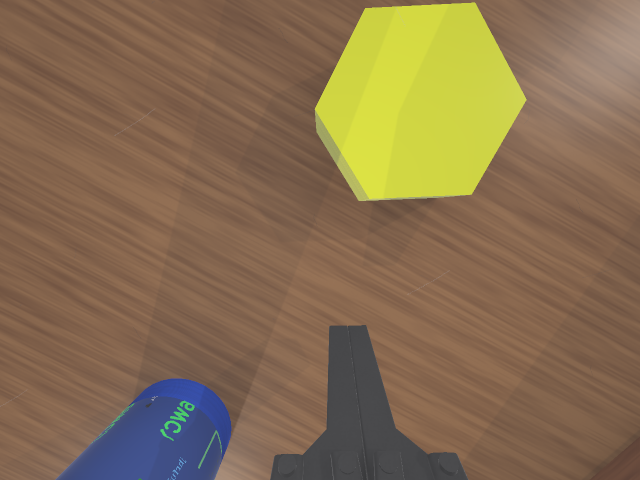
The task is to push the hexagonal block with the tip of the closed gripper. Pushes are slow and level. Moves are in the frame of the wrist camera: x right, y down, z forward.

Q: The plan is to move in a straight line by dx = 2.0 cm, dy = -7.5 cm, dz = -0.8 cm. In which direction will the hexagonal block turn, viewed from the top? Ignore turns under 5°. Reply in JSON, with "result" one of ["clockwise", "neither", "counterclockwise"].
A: {"result": "neither"}
